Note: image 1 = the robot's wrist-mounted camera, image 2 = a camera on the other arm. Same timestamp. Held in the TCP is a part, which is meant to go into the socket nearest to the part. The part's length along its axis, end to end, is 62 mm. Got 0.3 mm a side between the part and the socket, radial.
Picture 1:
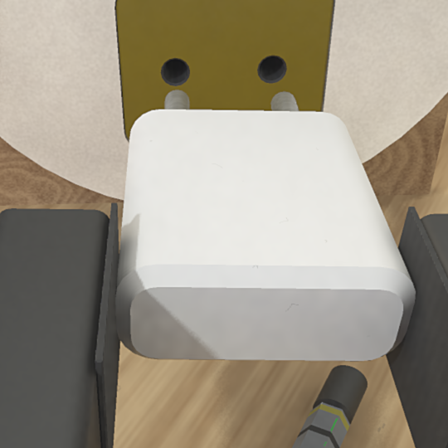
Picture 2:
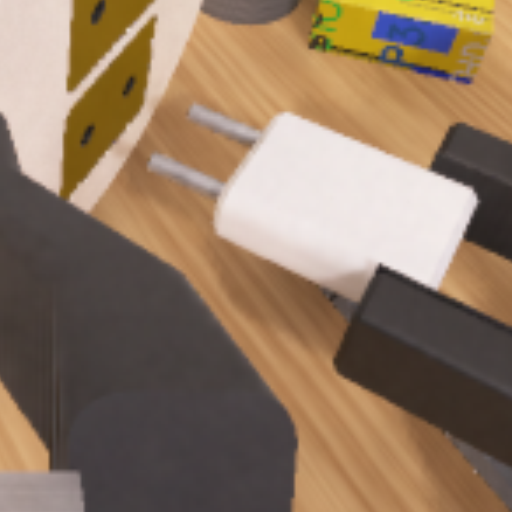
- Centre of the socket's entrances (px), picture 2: [108, 109]
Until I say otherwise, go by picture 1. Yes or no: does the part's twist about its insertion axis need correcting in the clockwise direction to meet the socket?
No
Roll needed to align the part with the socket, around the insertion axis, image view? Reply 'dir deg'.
ccw 3
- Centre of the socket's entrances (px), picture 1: [223, 70]
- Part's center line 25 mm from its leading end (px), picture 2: [275, 182]
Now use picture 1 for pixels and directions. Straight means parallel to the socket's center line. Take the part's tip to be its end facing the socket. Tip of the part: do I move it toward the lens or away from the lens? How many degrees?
Toward the lens, 2°
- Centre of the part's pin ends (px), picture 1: [230, 101]
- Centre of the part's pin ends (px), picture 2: [171, 135]
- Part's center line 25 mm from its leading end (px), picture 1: [240, 168]
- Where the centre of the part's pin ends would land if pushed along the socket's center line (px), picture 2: [109, 106]
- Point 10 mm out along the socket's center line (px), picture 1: [226, 92]
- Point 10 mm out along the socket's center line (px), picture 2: [147, 128]
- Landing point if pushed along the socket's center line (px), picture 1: [224, 65]
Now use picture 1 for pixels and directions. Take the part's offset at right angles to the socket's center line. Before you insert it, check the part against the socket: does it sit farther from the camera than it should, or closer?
Closer
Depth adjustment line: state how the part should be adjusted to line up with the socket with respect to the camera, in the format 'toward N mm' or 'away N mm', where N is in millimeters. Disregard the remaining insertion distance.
away 1.0 mm
